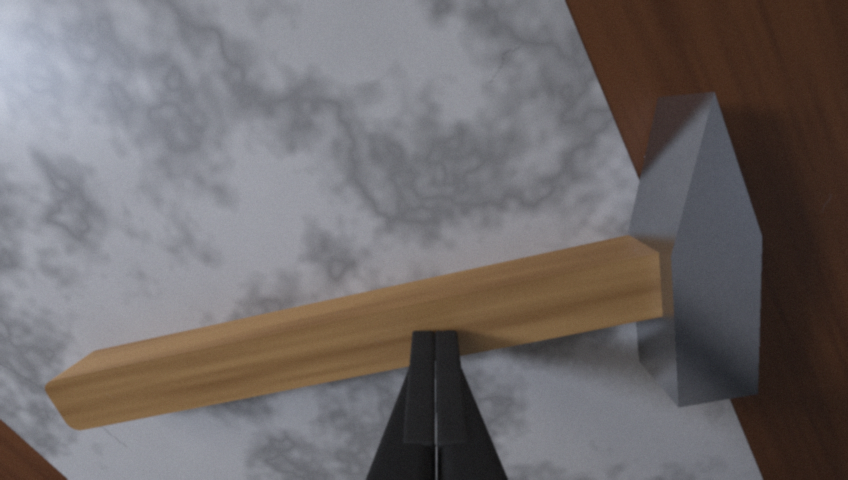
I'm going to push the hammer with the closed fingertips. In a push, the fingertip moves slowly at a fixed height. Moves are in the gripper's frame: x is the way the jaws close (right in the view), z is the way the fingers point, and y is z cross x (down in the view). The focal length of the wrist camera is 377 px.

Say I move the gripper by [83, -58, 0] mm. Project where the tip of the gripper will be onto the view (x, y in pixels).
[806, 116]

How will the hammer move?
It slides, and turns clockwise by about 30° (seen from above).
